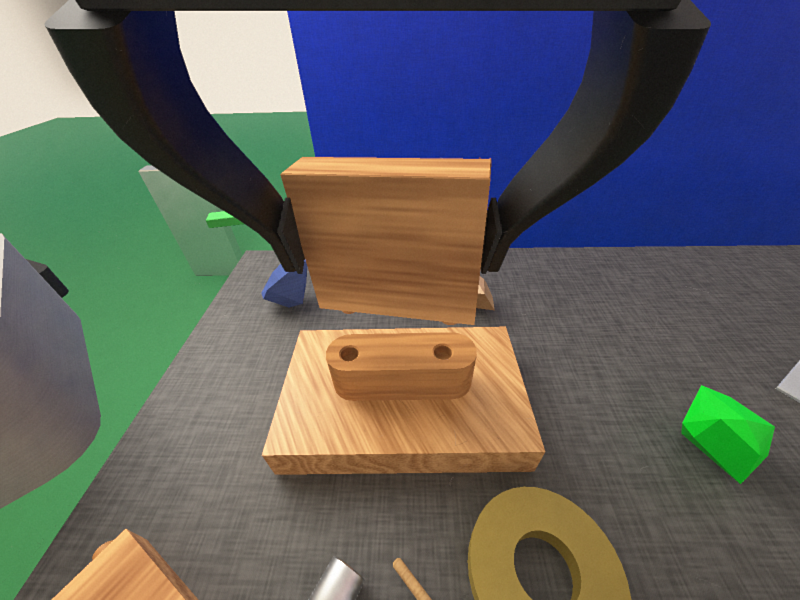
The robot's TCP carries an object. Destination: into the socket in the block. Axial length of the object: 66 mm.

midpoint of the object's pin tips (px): [398, 313]
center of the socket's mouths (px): [396, 352]
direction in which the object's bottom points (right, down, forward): [0.06, 0.76, 0.65]
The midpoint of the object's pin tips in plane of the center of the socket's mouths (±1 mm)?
no
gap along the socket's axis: 24.5 mm
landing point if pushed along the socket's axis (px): [400, 348]
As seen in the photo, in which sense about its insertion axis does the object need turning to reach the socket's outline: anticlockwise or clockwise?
anticlockwise
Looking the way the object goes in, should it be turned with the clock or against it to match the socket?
Against it
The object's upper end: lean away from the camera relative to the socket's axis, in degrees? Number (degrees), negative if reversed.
1
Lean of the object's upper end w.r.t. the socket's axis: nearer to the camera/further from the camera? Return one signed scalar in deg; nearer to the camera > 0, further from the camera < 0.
-1
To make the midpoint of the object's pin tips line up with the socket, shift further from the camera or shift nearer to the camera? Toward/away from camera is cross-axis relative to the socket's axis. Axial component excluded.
nearer
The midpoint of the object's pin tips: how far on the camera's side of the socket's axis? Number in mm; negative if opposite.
-2.0
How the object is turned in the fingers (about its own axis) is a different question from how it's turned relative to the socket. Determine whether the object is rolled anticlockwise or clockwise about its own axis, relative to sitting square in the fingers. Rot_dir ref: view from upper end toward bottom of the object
clockwise
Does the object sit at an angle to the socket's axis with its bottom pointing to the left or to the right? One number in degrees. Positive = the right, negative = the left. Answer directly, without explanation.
2
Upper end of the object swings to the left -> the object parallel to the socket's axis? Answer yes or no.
no
